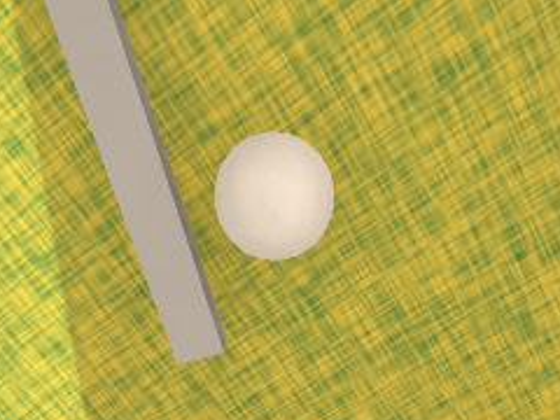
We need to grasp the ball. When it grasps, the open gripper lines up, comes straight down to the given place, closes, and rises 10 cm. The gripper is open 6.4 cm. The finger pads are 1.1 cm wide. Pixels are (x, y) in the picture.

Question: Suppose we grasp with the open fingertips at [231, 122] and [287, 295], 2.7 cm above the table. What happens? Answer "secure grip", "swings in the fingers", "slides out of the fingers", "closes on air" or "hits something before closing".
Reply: secure grip
